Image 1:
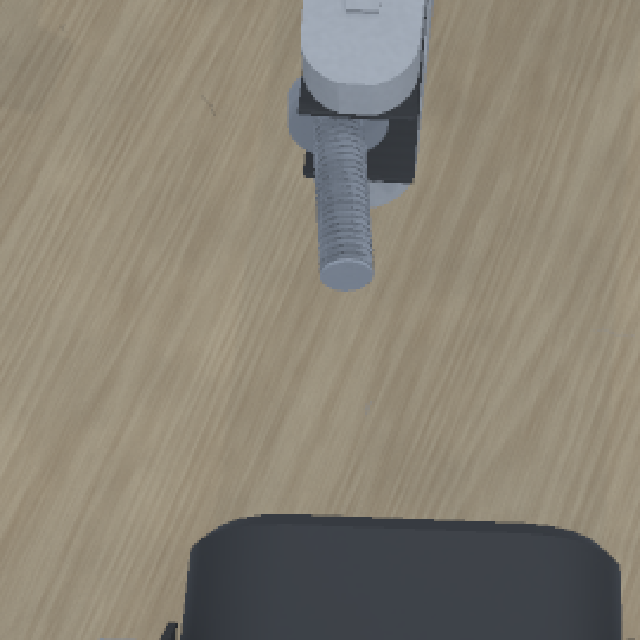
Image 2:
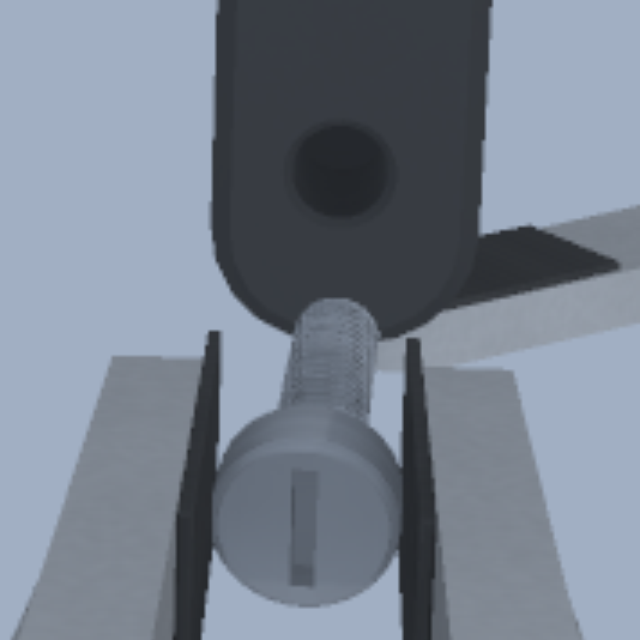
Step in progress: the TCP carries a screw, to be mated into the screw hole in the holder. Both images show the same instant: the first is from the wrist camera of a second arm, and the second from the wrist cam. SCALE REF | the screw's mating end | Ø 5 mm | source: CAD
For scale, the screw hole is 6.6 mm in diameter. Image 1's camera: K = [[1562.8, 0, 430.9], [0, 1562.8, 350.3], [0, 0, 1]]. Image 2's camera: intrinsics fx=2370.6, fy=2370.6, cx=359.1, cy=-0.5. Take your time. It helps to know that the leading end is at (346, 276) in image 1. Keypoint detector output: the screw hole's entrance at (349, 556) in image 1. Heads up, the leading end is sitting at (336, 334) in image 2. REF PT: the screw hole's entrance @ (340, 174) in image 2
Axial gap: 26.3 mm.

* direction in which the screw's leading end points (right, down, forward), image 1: [0.07, 0.85, -0.52]
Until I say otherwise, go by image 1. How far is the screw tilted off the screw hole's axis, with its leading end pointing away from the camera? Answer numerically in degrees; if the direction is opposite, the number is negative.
-3
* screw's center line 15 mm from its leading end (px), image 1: (339, 145)
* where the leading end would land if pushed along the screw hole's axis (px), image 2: (343, 198)
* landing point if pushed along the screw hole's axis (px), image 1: (328, 553)
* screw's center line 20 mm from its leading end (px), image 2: (305, 515)
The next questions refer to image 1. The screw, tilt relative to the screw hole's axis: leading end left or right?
right
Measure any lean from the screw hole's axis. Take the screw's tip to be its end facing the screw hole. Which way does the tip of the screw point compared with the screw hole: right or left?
Right
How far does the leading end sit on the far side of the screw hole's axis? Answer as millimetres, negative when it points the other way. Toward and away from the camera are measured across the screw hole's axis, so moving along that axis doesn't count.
-0.2
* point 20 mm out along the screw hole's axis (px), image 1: (362, 341)
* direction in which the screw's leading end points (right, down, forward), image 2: [0.07, -0.31, 0.95]
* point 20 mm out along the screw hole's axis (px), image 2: (334, 270)
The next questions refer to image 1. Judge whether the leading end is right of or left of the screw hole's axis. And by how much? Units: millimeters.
left, 1.7 mm
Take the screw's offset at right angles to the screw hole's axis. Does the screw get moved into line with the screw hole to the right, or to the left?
right
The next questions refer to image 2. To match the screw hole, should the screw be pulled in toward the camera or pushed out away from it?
Pulled in
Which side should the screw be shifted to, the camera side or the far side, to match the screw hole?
The camera side, 1.7 mm.
